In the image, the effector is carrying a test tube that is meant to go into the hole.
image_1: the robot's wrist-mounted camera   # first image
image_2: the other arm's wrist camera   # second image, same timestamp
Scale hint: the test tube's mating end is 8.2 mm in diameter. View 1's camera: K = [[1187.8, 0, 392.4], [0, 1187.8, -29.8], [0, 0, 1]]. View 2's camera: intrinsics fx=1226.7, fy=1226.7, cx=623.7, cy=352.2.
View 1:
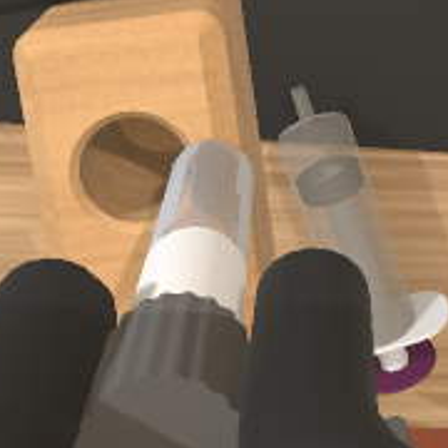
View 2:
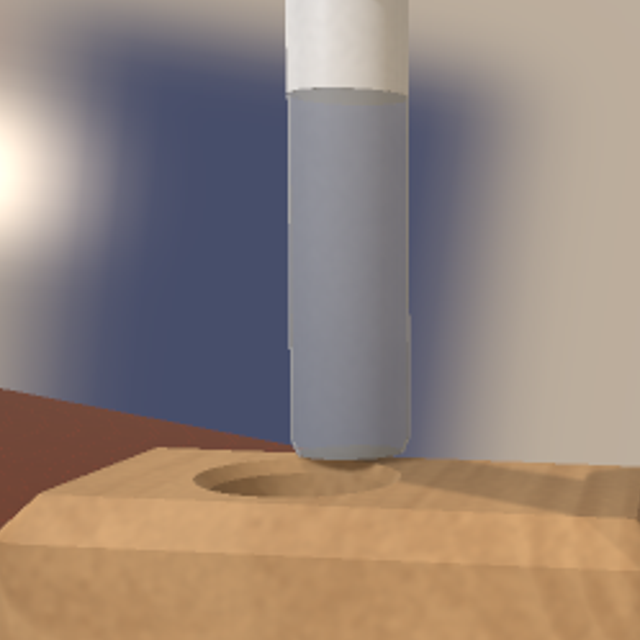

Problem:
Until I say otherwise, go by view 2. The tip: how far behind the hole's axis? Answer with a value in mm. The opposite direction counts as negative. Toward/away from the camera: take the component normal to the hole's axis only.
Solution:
7.1
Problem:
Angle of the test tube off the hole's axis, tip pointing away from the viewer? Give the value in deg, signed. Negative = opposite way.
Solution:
-2
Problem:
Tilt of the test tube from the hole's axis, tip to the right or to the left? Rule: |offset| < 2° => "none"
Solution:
none
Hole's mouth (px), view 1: (134, 173)
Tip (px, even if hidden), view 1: (212, 175)
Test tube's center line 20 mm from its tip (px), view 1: (198, 253)
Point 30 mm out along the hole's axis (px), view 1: (74, 313)
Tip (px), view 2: (351, 452)
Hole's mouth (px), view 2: (299, 476)
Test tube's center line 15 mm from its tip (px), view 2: (349, 237)
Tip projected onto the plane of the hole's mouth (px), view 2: (350, 456)
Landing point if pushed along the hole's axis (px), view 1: (213, 174)
